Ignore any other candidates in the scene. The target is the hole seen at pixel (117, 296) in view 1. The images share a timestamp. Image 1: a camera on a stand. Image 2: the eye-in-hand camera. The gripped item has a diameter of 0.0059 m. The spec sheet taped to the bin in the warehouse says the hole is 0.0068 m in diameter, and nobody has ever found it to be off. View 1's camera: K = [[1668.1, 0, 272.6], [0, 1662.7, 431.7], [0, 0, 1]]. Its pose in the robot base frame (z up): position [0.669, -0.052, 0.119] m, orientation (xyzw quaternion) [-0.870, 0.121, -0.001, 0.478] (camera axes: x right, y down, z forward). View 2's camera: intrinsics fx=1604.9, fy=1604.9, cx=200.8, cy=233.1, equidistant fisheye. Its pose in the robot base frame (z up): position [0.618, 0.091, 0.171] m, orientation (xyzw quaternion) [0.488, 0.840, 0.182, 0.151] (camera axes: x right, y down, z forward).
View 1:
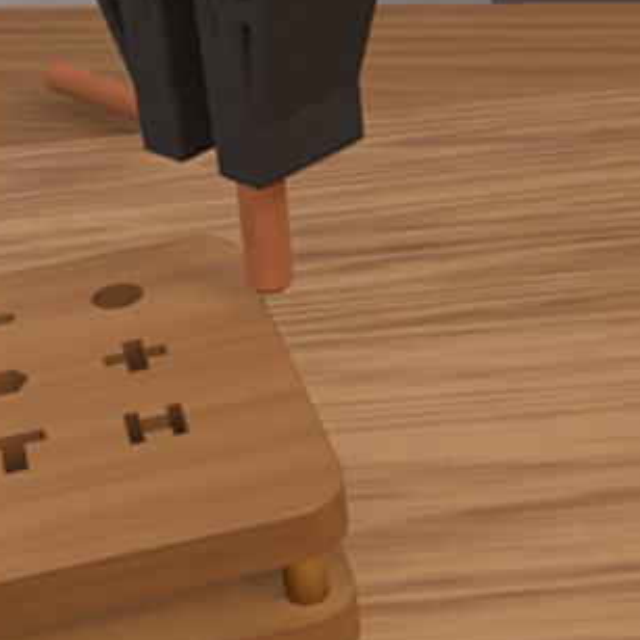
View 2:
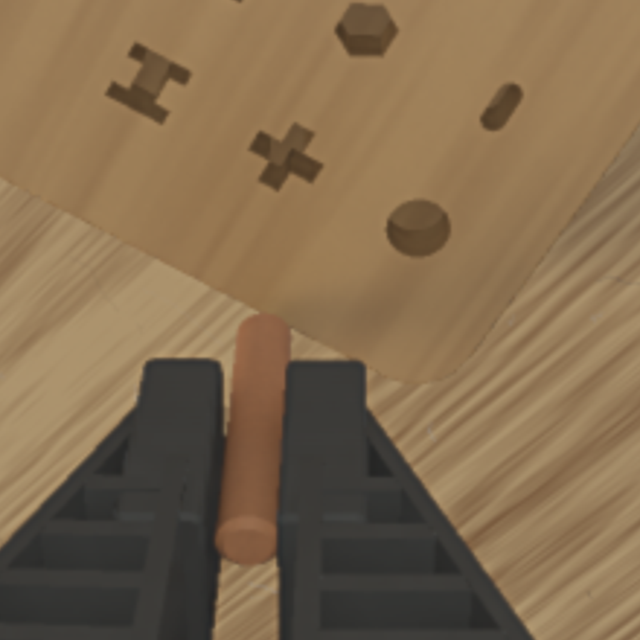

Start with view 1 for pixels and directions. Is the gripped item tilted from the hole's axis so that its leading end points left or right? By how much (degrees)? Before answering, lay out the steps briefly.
Leading end at (270, 285)
10 mm back along its center line: (263, 212)
If it were straight, that would be at (261, 213)
The difference has a component of 2.7 px right
At about 8.26 px/mm, that's 2.7 / 8.26 = 0.3 mm
Its tail end leans asin(0.3 / 10) = 2° that way, so its leading end points left
Answer: 2° left
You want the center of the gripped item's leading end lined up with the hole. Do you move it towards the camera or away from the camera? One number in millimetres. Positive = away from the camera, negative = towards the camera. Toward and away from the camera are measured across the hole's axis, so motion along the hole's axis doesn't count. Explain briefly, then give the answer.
View 1: leading end at (270, 285), hole at (117, 296)
View 2: leading end at (264, 332), hole at (418, 228)
Let g be the gap along the axis, d the offset away from view 1's camera, and s the offset to the right in view 1
s ≈ 19.2 mm
In view 1 it looks -2.1 mm out along the axis: 0.89 g + 0.46 d - 0.02 s = -2.1
In view 2 it looks -17.5 mm across the axis (right is positive): 0.73 d - 0.68 s = -17.5
Solving: g = 1.2 mm, d = -6.1 mm
Answer: 6.1
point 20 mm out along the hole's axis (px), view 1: (90, 151)
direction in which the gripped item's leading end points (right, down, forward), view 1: [0.08, 0.85, 0.52]
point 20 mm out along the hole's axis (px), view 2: (427, 325)
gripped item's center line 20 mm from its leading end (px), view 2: (256, 444)
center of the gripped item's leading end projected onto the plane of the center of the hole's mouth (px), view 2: (264, 326)
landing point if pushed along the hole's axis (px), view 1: (271, 294)
